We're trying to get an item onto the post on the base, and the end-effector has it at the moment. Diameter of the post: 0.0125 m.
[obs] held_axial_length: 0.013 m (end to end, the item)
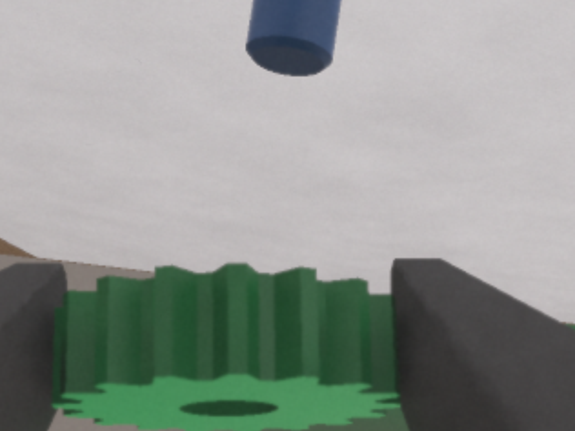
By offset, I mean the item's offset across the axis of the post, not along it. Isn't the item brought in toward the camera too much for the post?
Yes
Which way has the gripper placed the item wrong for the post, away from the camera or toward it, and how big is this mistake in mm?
Toward the camera, 2.1 mm.
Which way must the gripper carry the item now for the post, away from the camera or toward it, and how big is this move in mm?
Away from the camera, 2.1 mm.
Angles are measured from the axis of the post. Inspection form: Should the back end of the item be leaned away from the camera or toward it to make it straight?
The back end should be leaned 8° away from the camera.
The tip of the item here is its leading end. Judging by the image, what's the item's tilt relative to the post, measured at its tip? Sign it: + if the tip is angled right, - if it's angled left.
-9°
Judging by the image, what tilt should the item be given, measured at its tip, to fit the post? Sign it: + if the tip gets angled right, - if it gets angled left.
9°
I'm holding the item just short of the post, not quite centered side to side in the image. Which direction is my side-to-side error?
Leftward.
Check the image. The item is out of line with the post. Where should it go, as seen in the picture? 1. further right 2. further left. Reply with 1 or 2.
1
